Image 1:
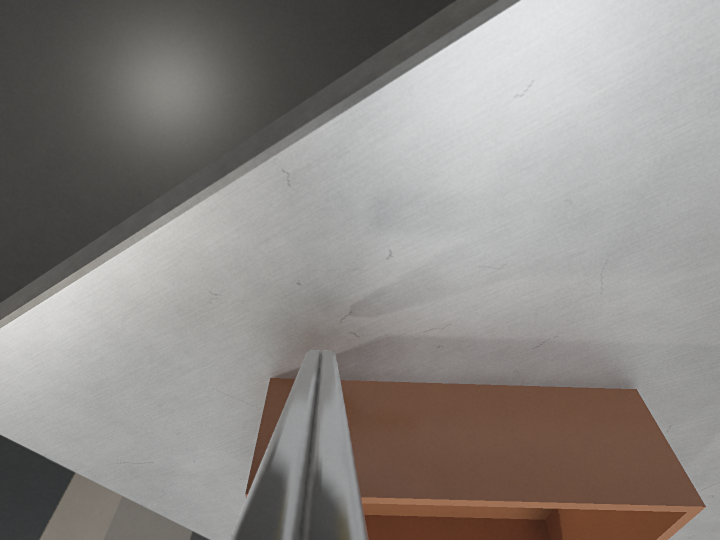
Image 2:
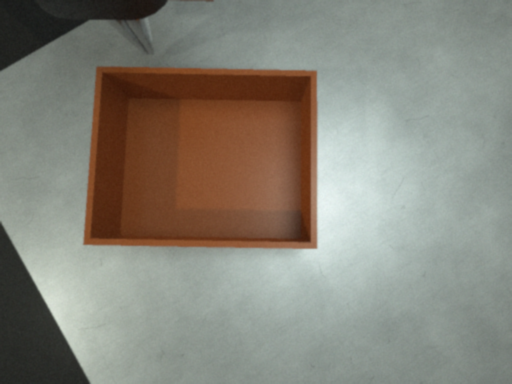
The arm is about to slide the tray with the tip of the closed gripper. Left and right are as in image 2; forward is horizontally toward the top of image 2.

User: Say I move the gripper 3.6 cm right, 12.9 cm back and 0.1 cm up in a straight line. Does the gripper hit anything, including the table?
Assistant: Yes.
